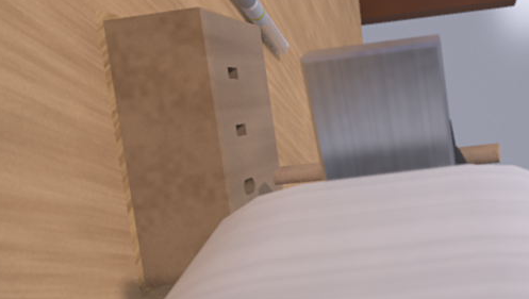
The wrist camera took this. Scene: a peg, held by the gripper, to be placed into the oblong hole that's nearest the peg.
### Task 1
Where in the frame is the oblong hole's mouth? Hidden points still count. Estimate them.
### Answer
[249, 186]

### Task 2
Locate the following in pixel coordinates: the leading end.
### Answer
[278, 175]

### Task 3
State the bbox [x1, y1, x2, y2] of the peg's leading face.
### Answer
[272, 166, 284, 184]

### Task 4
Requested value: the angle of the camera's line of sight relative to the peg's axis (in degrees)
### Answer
62

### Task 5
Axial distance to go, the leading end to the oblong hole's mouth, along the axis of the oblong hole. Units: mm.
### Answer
8 mm

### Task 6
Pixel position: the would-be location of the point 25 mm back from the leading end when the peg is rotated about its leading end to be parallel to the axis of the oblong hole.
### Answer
[365, 165]

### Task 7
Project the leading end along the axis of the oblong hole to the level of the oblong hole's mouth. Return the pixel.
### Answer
[251, 178]

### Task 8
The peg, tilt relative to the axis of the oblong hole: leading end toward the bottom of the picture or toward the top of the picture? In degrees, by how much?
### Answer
1° up

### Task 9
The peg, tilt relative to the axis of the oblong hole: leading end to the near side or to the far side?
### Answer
far side

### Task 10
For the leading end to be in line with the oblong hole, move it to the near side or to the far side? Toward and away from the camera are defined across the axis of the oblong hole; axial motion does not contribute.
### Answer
near side

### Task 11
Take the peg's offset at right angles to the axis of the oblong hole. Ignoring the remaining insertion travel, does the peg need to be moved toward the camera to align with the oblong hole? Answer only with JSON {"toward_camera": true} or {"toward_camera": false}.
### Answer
{"toward_camera": true}

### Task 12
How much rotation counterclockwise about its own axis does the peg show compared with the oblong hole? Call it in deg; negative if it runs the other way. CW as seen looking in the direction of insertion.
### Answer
14

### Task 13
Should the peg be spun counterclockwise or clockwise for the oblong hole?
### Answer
Clockwise

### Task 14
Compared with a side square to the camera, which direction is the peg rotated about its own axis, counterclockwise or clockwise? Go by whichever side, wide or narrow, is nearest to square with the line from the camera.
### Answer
counterclockwise

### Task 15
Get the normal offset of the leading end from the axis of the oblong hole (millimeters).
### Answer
3
